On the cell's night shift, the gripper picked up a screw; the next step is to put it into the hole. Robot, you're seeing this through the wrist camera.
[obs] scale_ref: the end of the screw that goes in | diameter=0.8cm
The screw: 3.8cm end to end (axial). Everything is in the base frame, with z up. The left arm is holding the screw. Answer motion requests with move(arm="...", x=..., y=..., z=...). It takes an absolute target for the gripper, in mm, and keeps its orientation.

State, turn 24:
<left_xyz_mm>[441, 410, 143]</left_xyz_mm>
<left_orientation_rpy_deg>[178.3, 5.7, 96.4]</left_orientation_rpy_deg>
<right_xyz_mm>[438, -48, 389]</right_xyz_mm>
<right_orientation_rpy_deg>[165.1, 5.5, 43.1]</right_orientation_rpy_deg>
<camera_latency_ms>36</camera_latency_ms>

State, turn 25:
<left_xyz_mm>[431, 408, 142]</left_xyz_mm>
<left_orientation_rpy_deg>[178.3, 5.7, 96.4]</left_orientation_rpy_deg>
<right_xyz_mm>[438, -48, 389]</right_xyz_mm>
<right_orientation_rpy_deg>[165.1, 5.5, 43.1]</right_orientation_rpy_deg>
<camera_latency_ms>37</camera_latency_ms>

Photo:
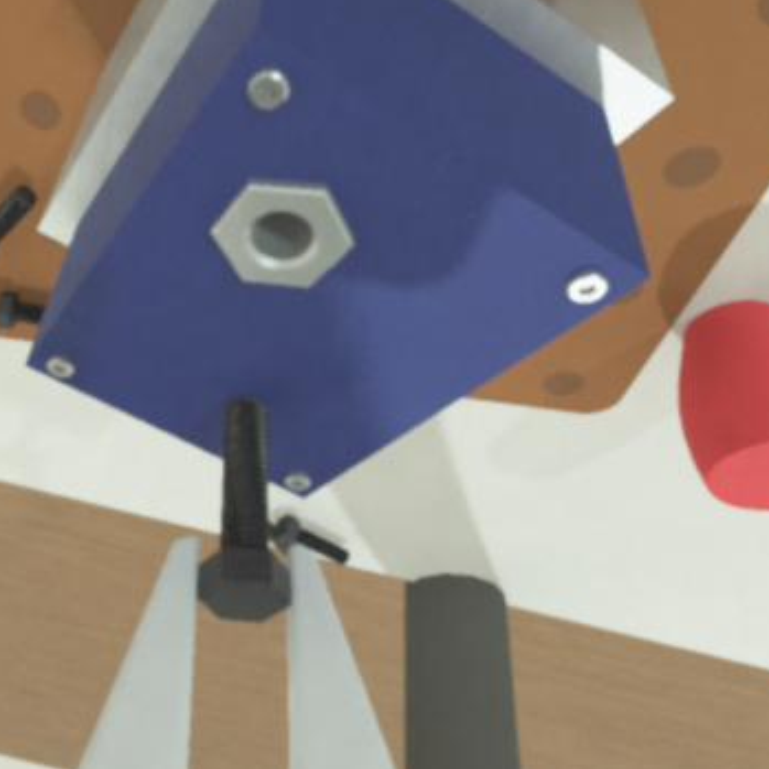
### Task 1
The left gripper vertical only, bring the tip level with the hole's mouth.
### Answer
move(arm="left", x=431, y=408, z=141)
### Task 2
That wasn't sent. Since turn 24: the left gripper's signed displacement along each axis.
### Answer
[-10, -2, -1]
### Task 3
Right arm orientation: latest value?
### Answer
[165.1, 5.5, 43.1]
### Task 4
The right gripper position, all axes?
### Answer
[438, -48, 389]
